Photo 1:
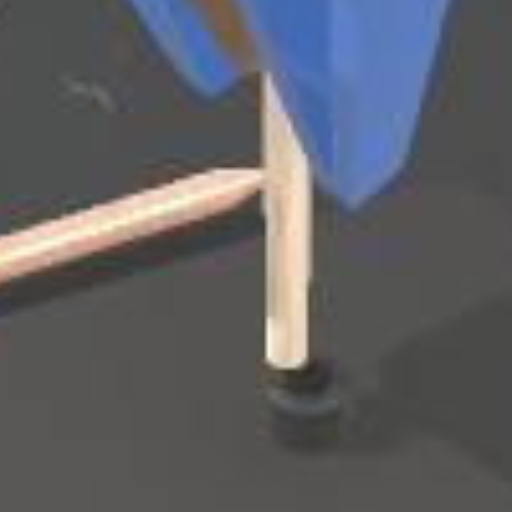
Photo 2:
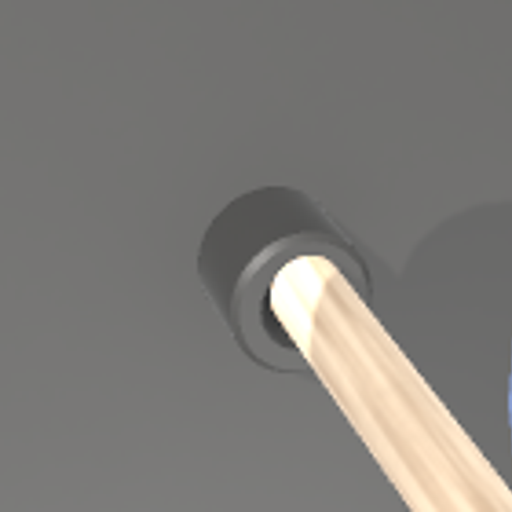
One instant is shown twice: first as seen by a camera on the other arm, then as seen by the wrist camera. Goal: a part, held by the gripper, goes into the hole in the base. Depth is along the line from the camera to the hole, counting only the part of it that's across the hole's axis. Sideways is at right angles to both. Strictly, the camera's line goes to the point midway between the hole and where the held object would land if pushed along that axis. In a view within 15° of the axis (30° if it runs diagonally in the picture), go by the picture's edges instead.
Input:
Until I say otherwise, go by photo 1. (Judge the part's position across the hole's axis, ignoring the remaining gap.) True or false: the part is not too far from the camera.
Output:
False
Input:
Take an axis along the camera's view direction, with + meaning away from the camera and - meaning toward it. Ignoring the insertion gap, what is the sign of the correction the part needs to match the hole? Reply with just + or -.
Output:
-
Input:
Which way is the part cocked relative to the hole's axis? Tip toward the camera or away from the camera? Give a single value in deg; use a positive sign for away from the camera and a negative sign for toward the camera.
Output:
0
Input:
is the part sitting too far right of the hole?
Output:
no
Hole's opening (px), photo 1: (307, 378)
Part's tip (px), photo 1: (287, 354)
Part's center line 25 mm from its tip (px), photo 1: (286, 164)
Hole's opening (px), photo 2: (304, 306)
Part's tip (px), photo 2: (306, 291)
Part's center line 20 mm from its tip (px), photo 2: (450, 487)
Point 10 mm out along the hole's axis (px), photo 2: (368, 395)
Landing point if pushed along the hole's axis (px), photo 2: (291, 271)
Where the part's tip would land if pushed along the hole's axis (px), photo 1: (287, 371)
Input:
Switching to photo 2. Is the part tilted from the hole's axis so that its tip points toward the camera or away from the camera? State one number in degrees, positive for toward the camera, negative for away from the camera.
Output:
0
